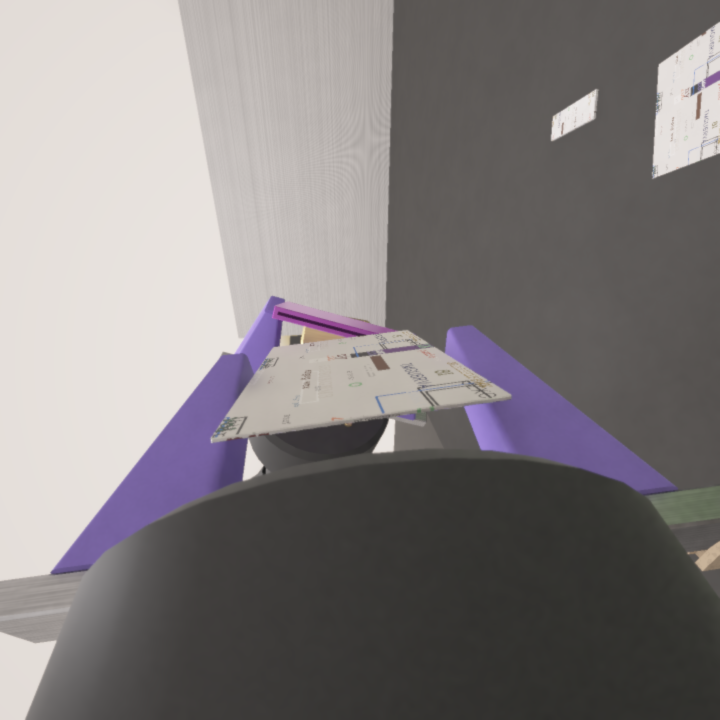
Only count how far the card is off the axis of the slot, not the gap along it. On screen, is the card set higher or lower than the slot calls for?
lower
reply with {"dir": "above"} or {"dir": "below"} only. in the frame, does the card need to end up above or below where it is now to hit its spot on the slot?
{"dir": "above"}
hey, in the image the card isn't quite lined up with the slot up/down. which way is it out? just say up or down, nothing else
down
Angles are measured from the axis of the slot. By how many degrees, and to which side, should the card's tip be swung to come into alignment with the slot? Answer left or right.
3.1 degrees, right
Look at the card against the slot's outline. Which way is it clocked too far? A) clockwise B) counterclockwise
B
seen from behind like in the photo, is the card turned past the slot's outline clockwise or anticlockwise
anticlockwise
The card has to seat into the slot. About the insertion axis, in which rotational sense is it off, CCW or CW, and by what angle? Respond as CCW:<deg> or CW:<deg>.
CCW:21.8
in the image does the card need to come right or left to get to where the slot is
right
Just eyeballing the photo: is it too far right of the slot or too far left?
It's too far left.
